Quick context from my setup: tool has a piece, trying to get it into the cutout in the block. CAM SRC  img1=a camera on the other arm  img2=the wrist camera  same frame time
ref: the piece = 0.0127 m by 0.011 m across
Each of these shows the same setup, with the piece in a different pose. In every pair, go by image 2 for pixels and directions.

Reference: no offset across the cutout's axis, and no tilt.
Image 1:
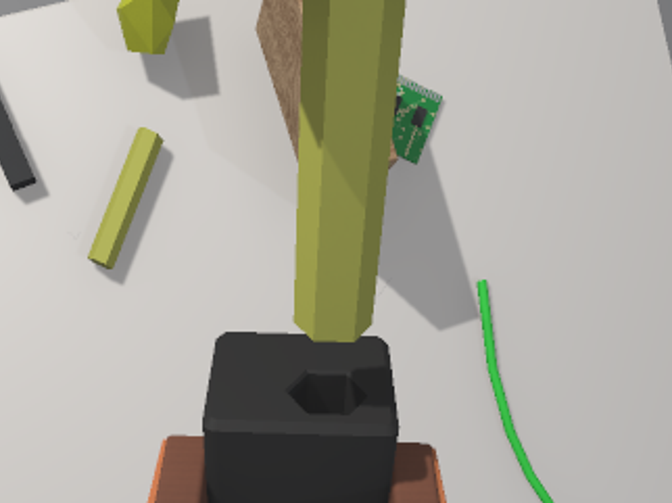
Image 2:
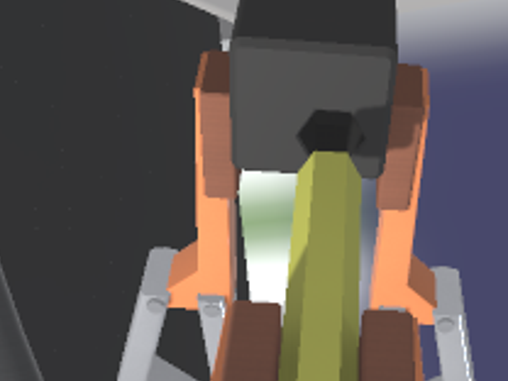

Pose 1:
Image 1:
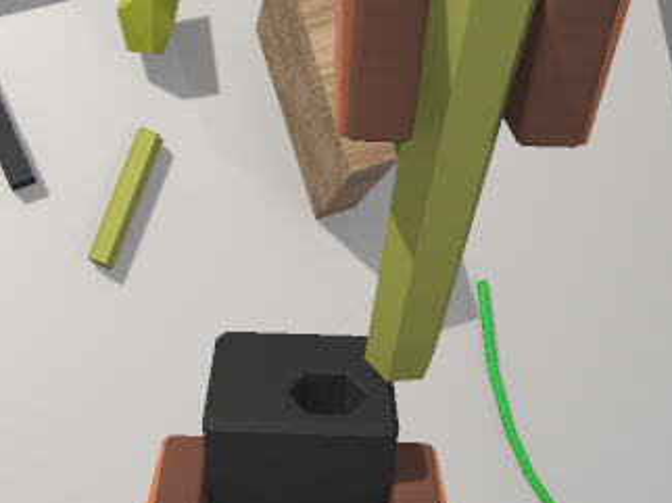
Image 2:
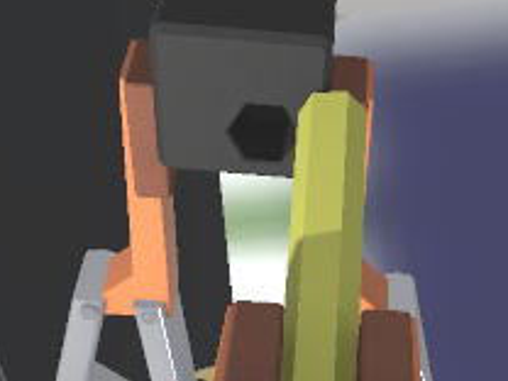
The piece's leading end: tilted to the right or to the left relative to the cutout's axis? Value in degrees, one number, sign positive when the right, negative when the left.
-1.2

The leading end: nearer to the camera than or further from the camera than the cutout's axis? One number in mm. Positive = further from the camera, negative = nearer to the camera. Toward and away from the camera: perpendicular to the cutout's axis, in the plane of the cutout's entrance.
-8.0

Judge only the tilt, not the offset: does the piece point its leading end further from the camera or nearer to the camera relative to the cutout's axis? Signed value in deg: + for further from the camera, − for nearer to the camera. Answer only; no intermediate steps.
-19.1

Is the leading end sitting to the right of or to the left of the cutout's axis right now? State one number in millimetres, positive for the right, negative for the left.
12.3

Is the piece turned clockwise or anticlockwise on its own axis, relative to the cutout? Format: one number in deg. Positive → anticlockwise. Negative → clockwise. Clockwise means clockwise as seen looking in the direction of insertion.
8.2
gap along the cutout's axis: 2.9 mm

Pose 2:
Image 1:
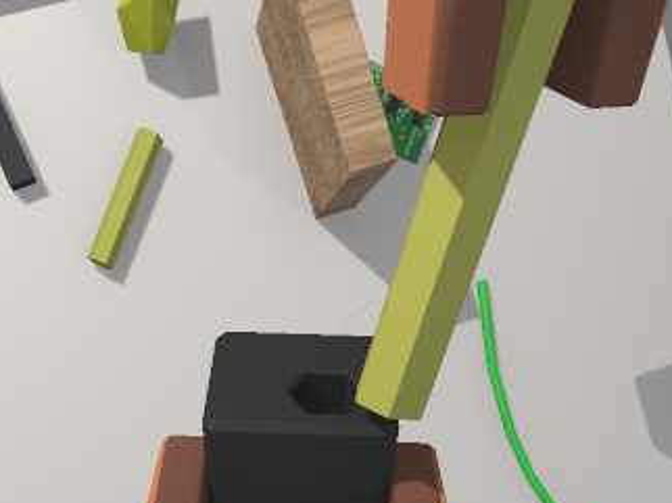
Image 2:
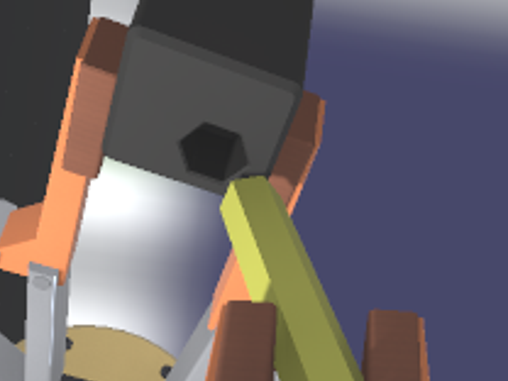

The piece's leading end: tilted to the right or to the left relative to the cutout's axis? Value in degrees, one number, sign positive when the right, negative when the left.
-15.0

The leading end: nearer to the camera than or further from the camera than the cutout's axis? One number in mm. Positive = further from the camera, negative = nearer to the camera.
7.8

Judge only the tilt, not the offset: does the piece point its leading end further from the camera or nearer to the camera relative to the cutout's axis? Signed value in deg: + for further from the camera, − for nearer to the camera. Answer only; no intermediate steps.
13.0

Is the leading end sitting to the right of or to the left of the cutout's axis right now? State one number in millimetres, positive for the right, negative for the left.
8.7

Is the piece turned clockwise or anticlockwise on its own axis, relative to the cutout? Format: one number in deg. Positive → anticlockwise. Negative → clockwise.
22.8
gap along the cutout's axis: 2.3 mm

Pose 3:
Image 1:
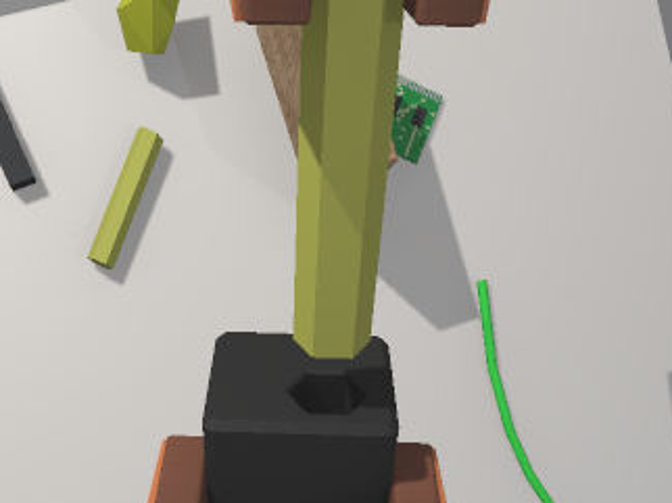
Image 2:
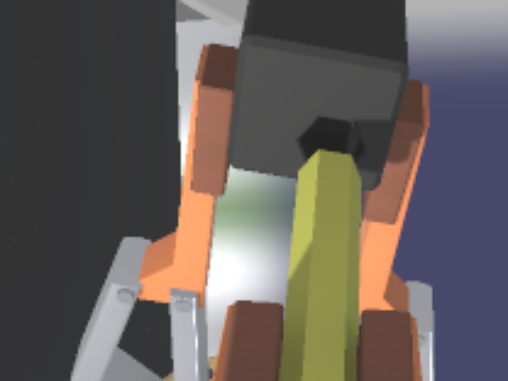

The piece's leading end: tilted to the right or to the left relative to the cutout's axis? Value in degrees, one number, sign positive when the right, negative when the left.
0.1

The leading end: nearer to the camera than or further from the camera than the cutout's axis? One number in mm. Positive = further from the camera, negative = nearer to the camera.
0.0

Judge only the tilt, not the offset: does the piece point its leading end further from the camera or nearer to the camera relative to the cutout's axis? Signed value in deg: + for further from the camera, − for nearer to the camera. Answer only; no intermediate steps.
0.0

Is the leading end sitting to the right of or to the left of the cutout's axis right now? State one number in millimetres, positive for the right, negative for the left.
0.0

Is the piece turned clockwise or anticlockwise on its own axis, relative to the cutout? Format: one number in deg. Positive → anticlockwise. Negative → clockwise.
0.0
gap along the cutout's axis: 10.4 mm
